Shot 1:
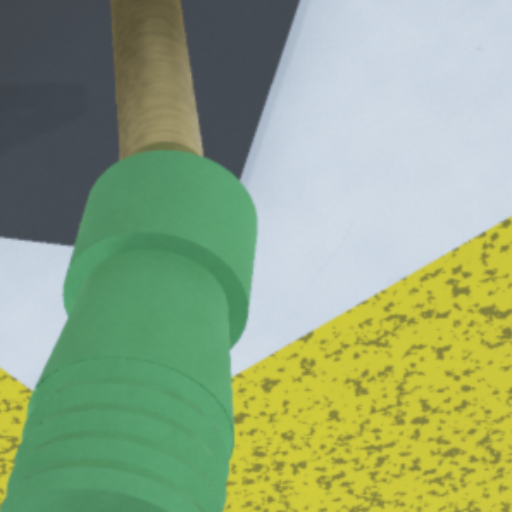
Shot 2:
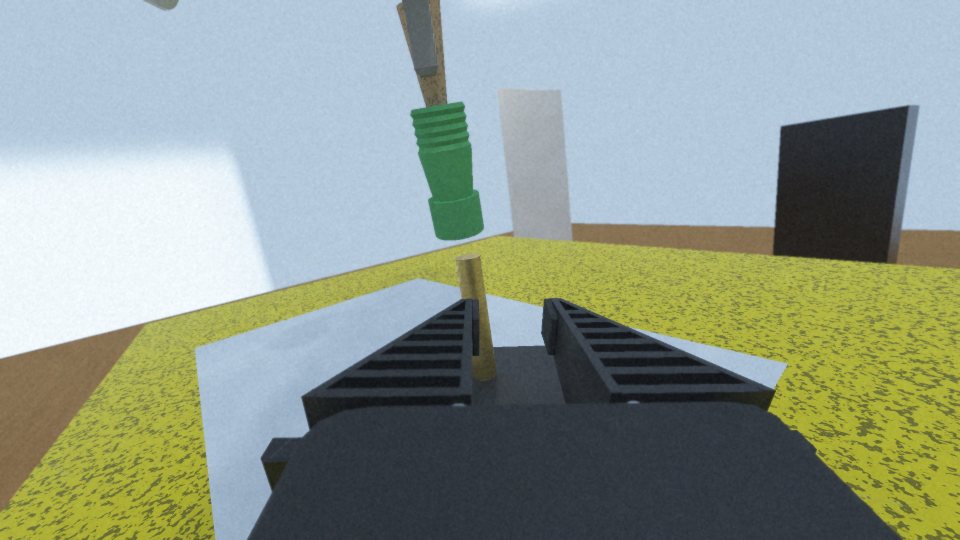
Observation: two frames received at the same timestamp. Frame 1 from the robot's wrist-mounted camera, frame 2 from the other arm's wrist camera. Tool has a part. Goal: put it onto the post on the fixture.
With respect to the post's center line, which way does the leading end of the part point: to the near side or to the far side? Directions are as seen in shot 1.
far side

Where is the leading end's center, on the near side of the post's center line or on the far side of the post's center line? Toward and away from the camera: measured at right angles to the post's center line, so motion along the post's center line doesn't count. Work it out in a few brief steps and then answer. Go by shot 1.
Shot 1: leading end at (171, 220), post at (163, 176)
Shot 2: leading end at (459, 231), post at (467, 256)
Let g be the gap along the axis, d the offset away from shot 1's camera, and s the offset to the right in shot 1
s ≈ 0.4 mm
In shot 1 it looks 5.9 mm out along the axis: 0.6 g + 0.8 d = 5.9
In shot 2 it looks 11.9 mm out along the axis: 0.98 g + 0.01 d + 0.2 s = 11.9
Solving: g = 12.1 mm, d = -1.7 mm
=> near side

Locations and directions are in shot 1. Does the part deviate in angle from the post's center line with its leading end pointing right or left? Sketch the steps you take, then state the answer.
Leading end at (171, 220)
30 mm back along its center line: (138, 385)
If it were straight, that would be at (189, 389)
The difference has a component of 50.1 px left
At about 8.91 px/mm, that's 50.1 / 8.91 = 5.6 mm
Its rear end leans asin(5.6 / 30) = 11° that way, so its leading end points right
=> right
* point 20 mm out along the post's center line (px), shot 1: (173, 271)
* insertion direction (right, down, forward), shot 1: [0.00, -0.70, 0.72]
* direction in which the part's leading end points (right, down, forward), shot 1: [0.19, -0.68, 0.71]
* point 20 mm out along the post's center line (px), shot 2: (461, 213)
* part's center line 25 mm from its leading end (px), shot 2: (449, 176)
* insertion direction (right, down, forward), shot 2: [0.14, 0.96, 0.24]
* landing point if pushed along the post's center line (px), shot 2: (463, 257)
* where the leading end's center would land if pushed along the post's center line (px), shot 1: (165, 165)

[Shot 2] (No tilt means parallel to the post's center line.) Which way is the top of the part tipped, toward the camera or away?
toward

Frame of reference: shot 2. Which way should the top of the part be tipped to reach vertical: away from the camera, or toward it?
away
